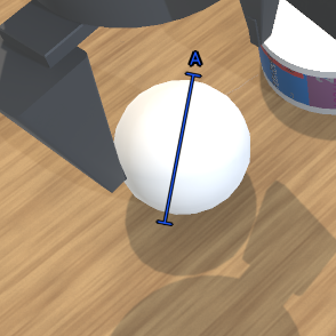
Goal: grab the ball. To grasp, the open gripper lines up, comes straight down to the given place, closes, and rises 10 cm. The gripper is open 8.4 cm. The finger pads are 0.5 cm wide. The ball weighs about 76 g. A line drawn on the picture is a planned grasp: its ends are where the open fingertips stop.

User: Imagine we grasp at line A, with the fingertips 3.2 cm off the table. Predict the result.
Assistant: It's held firmly, and lifts cleanly.
